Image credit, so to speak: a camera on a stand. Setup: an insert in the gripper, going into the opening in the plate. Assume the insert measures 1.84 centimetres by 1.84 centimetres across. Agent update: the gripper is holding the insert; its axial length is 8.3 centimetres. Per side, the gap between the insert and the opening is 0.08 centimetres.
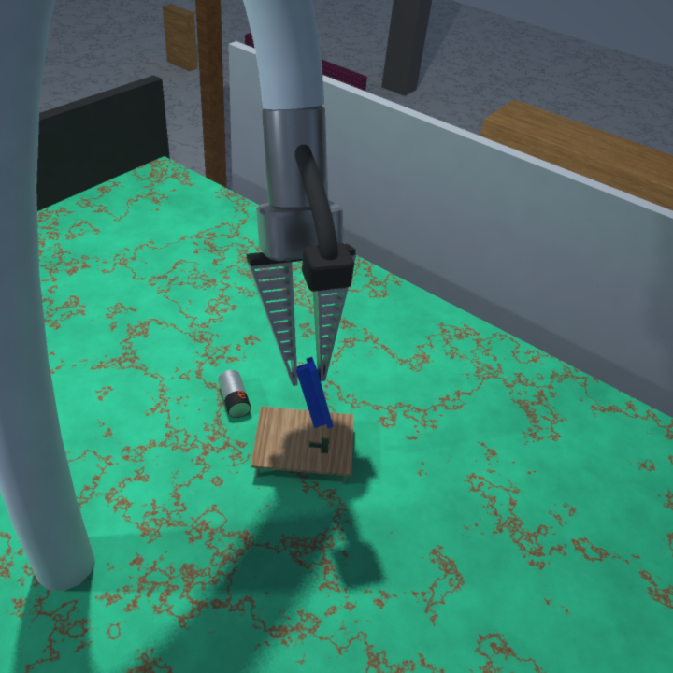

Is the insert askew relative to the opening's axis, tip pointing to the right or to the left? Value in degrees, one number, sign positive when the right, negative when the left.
15

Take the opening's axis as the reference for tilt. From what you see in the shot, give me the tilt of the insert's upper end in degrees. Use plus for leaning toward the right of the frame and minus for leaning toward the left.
-15°
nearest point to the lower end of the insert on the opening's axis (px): [321, 422]
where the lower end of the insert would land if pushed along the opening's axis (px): [319, 445]
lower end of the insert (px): [322, 423]
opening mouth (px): [319, 444]
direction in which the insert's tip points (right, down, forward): [0.17, 0.72, 0.67]
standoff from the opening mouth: 36 mm

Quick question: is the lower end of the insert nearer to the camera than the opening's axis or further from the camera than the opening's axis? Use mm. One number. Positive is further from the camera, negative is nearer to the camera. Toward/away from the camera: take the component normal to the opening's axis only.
-1

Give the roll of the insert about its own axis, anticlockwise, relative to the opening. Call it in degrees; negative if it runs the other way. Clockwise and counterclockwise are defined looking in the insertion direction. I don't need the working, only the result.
19
